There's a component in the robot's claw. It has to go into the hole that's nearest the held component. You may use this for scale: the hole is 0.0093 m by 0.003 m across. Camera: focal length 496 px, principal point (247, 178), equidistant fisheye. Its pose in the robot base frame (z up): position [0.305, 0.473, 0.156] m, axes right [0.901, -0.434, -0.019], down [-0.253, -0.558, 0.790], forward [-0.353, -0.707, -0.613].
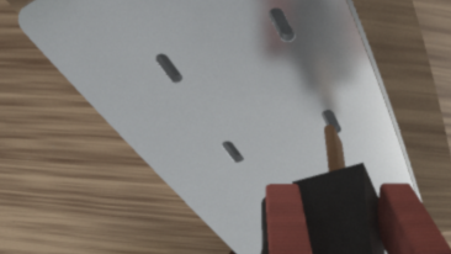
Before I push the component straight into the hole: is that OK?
Yes. It's lined up and straight, so guide it straight in.

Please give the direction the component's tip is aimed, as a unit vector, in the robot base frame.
[0.00, 0.00, -1.00]

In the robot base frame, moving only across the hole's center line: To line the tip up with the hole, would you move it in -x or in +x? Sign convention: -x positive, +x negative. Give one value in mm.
0

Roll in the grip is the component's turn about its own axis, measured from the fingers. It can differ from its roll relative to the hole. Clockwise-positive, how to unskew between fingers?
+25°

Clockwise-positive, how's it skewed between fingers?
-25°

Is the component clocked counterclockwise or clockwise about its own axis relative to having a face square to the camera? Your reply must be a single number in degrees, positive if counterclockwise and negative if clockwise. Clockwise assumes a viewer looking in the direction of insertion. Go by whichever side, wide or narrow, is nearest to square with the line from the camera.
13

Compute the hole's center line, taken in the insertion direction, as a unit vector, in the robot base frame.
[0.00, 0.00, -1.00]

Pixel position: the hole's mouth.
(331, 122)

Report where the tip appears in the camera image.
(333, 135)

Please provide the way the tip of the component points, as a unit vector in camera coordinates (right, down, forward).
[0.02, -0.79, 0.61]

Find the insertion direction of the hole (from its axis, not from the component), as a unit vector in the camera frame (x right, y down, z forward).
[0.02, -0.79, 0.61]

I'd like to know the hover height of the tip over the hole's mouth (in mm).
5 mm

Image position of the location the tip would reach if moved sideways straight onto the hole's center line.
(333, 135)

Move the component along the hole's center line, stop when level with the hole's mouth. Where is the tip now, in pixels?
(331, 122)
